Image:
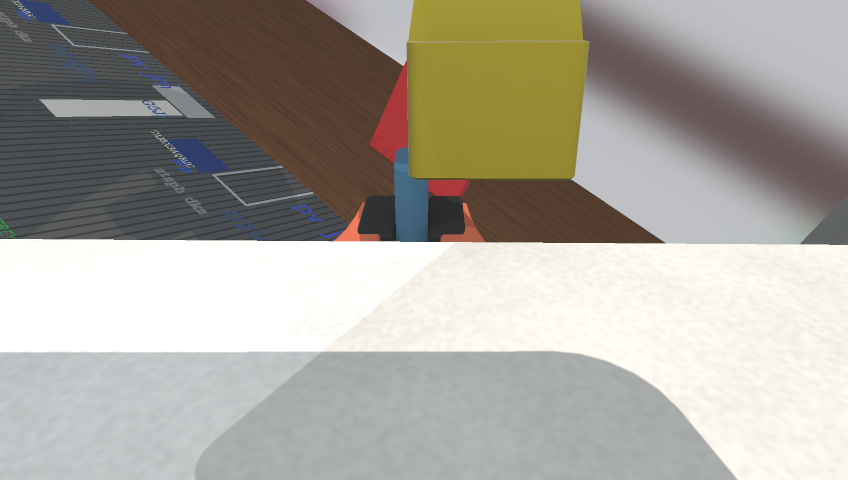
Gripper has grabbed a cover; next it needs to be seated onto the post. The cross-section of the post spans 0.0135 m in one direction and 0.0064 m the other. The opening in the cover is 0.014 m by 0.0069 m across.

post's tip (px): (411, 158)
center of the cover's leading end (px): (483, 152)
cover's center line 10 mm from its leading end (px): (486, 70)
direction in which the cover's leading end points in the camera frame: [0.01, 0.92, 0.38]
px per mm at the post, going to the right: 5.1

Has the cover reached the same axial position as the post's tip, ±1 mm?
no
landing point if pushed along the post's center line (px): (478, 245)
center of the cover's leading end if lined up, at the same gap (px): (410, 87)
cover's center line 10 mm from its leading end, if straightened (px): (487, 71)

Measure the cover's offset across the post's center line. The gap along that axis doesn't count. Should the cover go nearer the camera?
No

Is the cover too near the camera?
Yes

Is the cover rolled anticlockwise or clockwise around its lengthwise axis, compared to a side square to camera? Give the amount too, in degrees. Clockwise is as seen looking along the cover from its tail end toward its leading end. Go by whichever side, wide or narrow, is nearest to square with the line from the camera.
5° anticlockwise

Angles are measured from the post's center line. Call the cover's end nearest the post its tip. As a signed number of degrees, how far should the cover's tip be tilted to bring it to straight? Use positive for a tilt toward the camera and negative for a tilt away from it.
-7°

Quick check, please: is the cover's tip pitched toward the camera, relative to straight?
Yes
